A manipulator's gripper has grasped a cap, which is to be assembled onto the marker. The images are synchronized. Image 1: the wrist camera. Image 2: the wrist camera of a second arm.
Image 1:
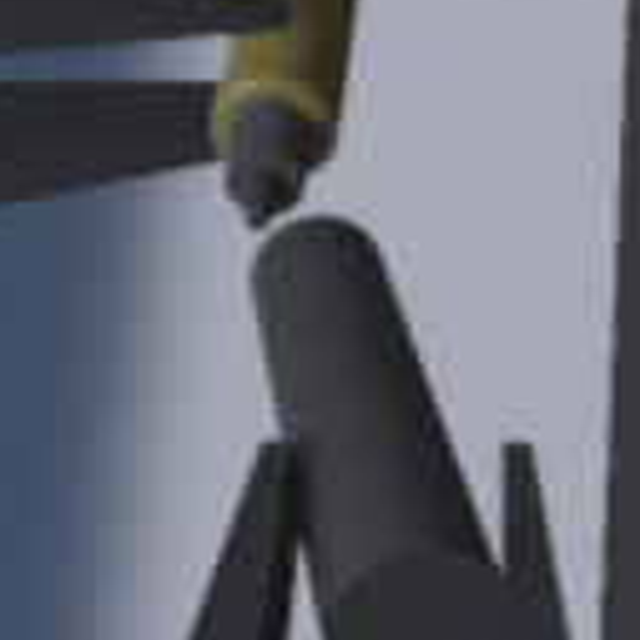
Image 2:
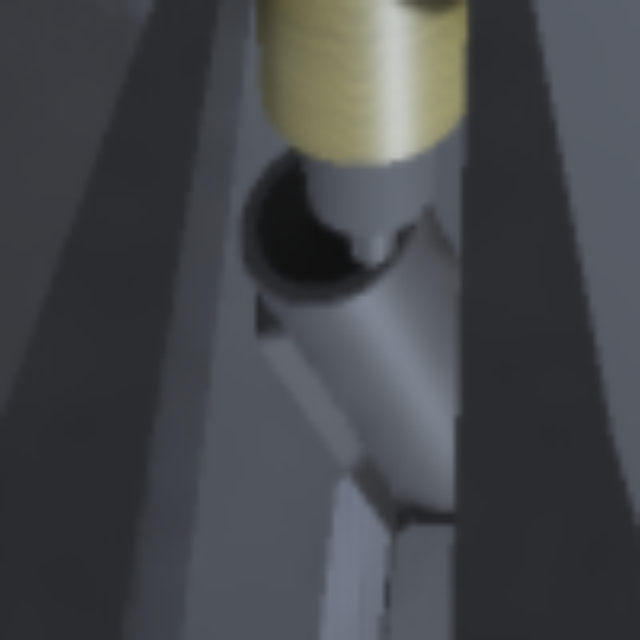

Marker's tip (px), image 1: [257, 221]
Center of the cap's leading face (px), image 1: [317, 275]
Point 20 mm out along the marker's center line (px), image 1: [229, 364]
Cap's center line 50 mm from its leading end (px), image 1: [406, 589]
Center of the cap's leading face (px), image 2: [327, 214]
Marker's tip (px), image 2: [372, 248]
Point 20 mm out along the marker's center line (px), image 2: [379, 444]
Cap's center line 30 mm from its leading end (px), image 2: [437, 400]
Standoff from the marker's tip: 0.37 cm
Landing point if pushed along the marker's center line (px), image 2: [325, 177]
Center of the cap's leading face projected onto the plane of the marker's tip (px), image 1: [321, 251]
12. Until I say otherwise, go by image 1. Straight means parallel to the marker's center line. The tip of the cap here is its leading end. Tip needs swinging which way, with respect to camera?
Toward the camera.
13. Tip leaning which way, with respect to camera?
Away from the camera.
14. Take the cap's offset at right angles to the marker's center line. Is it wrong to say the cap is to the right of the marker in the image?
No
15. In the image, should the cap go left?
Yes
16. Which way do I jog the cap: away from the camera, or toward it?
toward
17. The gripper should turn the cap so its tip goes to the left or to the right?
So the tip goes to the right.
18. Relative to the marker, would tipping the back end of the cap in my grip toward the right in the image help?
No
